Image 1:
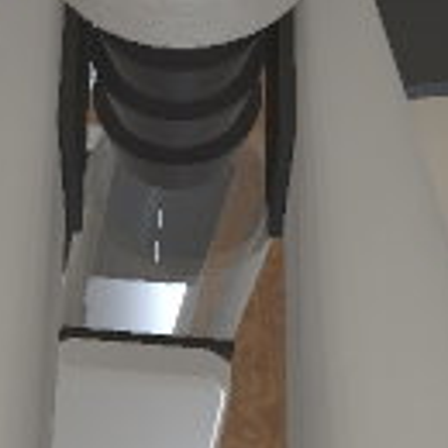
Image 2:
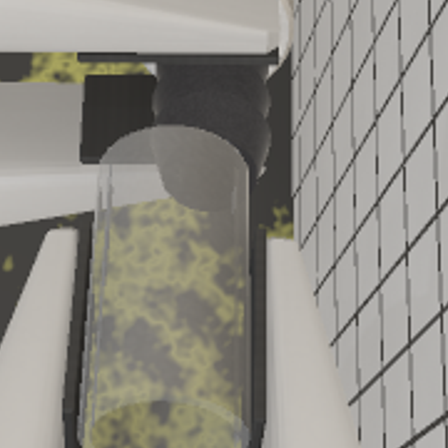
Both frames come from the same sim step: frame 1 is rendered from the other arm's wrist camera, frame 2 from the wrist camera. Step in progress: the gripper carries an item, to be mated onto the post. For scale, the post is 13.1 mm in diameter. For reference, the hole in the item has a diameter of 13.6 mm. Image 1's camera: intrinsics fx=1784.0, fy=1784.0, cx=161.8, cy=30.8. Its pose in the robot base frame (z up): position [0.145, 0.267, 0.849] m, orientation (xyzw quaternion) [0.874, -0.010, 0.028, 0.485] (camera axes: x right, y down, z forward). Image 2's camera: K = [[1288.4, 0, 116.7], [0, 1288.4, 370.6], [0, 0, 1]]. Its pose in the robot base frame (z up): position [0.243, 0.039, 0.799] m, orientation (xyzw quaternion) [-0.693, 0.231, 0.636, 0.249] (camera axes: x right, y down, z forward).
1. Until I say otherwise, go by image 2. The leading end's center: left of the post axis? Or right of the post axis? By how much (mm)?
Left, 3.8 mm
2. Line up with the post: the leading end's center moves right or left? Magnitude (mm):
Right, 3.8 mm
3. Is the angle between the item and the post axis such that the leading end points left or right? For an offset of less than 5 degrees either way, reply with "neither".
neither
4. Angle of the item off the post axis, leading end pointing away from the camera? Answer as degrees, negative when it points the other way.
-8
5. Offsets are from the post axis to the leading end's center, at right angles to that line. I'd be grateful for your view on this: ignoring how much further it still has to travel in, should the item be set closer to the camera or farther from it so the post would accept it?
farther
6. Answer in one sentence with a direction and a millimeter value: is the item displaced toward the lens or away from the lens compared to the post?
It is displaced 0.9 mm toward the lens.
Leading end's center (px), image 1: (185, 183)
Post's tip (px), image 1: (176, 134)
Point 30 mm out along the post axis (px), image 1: (172, 306)
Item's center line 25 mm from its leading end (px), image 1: (145, 320)
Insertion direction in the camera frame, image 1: [0.01, -0.58, -0.81]
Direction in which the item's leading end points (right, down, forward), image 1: [0.14, -0.57, -0.81]
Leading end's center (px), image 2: (173, 176)
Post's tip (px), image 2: (209, 176)
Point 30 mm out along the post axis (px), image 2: (204, 395)
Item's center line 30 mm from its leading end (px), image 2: (164, 422)
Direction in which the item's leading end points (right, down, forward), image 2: [0.05, -0.84, 0.54]
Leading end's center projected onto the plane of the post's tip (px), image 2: (173, 168)
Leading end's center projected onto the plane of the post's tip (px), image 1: (185, 176)
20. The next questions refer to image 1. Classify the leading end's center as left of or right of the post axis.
Right
